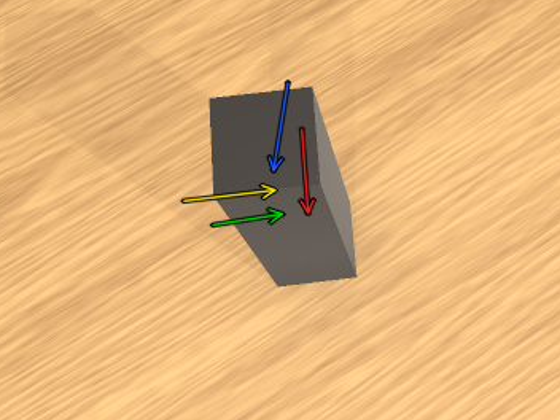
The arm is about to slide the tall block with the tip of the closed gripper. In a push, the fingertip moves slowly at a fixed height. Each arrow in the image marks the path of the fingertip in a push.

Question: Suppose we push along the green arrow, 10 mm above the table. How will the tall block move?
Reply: It slides, and turns clockwise by about 20° (seen from above).
